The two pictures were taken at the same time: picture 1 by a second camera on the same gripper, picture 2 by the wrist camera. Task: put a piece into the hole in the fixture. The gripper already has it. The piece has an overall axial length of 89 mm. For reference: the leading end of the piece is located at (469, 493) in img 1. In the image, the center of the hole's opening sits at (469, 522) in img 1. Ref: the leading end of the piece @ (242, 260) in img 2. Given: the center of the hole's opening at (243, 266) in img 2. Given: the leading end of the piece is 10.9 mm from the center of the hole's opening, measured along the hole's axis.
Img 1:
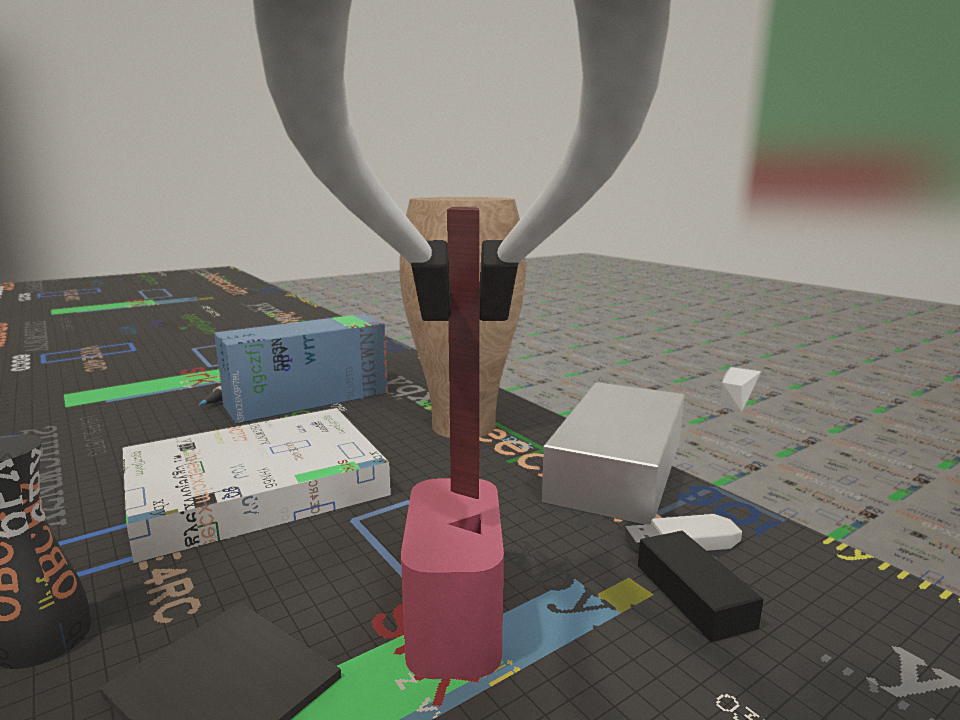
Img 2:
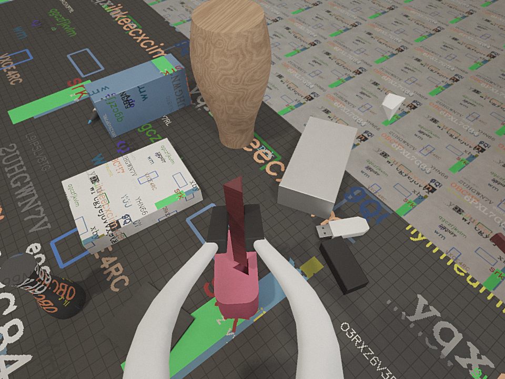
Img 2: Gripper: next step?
It's lined up and straight, so push it straight in.
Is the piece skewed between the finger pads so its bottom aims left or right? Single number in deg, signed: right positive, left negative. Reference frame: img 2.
0
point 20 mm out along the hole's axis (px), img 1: (469, 467)
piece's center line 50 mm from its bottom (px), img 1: (468, 342)
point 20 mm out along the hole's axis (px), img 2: (242, 255)
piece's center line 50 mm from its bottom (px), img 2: (239, 224)
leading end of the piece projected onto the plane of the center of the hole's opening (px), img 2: (243, 266)
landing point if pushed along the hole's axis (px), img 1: (469, 522)
